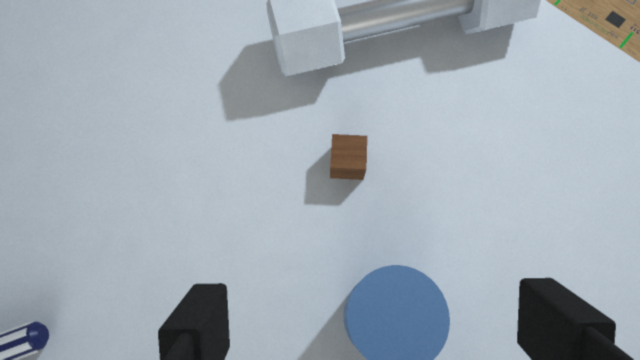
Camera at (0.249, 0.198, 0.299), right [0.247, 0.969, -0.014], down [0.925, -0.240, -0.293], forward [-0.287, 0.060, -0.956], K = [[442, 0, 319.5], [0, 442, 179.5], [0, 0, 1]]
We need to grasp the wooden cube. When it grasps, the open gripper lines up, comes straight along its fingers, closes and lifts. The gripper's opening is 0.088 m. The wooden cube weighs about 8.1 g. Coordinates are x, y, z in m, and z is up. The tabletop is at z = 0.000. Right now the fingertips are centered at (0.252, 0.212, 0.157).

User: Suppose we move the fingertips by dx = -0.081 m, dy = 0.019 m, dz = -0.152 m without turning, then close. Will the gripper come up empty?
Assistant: Yes.

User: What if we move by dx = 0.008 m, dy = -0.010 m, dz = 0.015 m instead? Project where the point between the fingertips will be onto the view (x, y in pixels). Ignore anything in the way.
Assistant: (350, 353)
